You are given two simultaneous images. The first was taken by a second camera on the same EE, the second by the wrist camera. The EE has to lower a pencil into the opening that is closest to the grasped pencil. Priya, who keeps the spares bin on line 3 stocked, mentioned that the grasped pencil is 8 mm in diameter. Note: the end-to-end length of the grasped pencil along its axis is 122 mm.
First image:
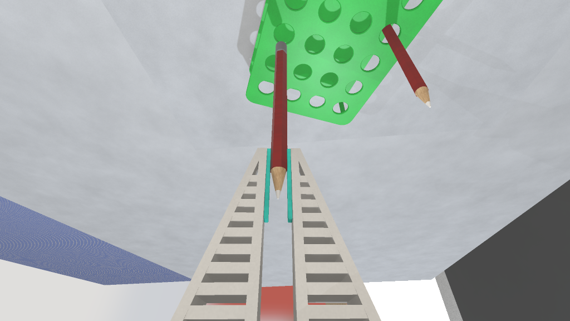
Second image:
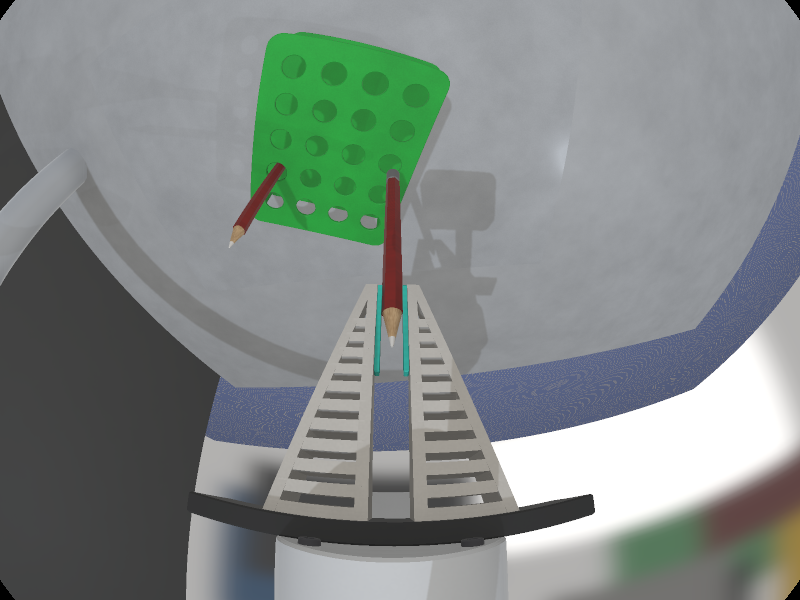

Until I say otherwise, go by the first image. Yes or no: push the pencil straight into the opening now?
Yes. It's lined up and straight, so guide it straight in.
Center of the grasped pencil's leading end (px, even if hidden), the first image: [281, 46]
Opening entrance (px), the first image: [284, 34]
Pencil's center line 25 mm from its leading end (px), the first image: [280, 65]
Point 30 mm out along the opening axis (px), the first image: [284, 56]
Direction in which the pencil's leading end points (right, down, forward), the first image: [0.00, -0.80, 0.61]
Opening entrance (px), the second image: [390, 164]
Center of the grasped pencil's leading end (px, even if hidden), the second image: [392, 173]
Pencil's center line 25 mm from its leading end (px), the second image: [392, 193]
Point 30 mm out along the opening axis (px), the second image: [389, 185]
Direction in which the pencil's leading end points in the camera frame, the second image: [-0.01, -0.77, 0.64]
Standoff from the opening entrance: 15.5 mm
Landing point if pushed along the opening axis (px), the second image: [393, 163]
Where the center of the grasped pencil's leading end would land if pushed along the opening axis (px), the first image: [281, 35]
